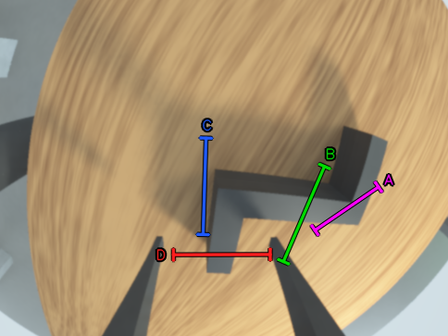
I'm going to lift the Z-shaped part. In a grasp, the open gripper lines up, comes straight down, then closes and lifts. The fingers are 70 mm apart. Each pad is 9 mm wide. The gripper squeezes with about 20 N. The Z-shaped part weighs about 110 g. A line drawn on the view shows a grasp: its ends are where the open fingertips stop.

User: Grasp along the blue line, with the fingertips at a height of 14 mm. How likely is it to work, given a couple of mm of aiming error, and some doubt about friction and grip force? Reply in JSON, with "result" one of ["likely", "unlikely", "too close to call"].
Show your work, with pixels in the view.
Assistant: Open fingertips: [203, 234] and [206, 138]
Way in: a finger hits the Z-shaped part at [209, 256].
Answer: {"result": "unlikely"}
